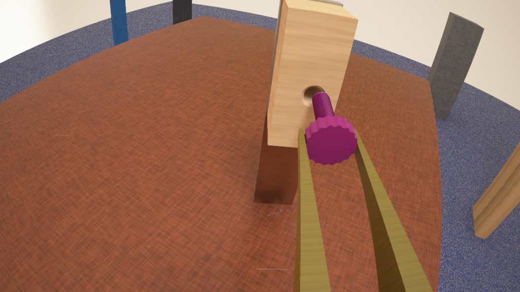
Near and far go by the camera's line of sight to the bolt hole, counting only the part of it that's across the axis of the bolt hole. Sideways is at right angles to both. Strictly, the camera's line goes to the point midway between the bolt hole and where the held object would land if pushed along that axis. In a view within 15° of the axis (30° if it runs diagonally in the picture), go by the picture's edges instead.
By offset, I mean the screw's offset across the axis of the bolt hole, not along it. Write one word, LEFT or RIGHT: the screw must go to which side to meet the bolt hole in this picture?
LEFT

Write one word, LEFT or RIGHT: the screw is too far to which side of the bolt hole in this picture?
RIGHT

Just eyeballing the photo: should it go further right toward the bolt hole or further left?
It should go further left.

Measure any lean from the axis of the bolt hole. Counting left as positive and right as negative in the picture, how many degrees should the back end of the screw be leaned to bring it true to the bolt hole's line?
-3°

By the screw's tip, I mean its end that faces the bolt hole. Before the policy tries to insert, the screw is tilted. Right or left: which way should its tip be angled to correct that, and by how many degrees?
Left, 3 degrees

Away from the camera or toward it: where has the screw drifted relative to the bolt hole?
Away from it

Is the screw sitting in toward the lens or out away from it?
out

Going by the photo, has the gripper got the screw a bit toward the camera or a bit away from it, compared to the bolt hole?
A bit away from the camera, 2.0 mm.

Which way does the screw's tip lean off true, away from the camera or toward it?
Toward
